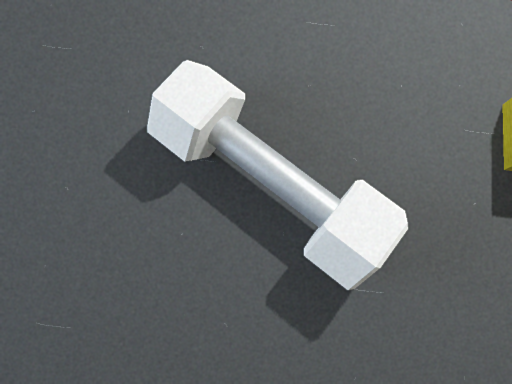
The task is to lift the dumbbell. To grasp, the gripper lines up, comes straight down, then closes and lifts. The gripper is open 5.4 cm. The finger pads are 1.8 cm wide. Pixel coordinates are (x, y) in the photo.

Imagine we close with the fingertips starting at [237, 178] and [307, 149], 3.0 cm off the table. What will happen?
It slips out of the fingers as they lift.
